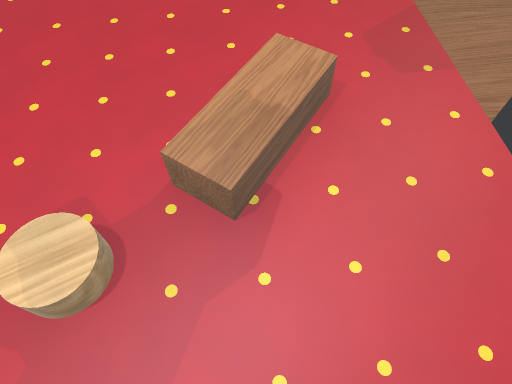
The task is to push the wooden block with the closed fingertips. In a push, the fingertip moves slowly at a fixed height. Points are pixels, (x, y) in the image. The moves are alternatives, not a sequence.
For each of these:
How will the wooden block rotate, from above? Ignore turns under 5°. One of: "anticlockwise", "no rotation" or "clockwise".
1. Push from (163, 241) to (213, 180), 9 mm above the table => no rotation
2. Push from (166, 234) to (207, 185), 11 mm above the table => no rotation
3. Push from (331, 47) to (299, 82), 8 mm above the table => no rotation
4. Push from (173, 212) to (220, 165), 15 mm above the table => no rotation
